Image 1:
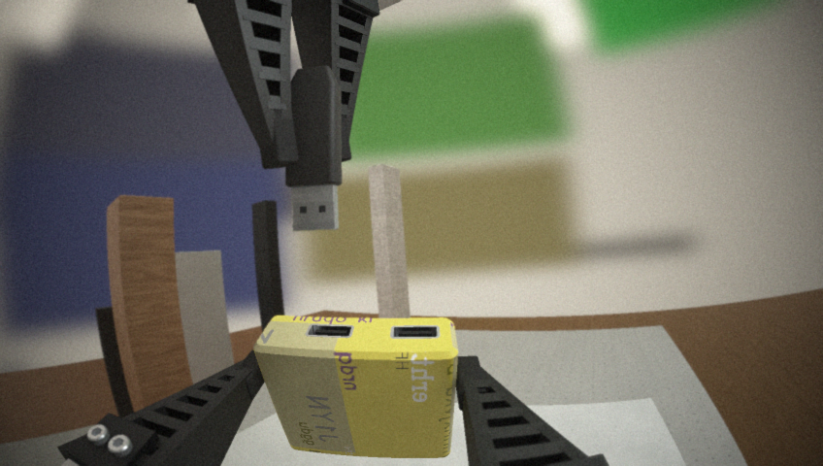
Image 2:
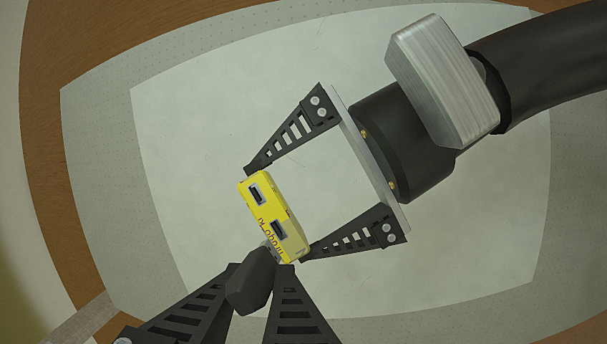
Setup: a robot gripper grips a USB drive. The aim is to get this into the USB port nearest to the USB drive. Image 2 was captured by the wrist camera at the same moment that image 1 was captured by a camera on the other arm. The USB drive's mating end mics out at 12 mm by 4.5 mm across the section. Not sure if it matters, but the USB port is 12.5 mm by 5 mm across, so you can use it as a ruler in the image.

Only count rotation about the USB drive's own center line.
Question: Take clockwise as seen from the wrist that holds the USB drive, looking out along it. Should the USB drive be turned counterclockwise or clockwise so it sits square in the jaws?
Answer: Clockwise

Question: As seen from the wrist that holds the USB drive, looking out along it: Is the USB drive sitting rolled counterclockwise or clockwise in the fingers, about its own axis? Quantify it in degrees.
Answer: Counterclockwise, 31 deg

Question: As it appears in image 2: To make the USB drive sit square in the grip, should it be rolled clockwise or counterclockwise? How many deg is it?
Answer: Clockwise, 31 deg
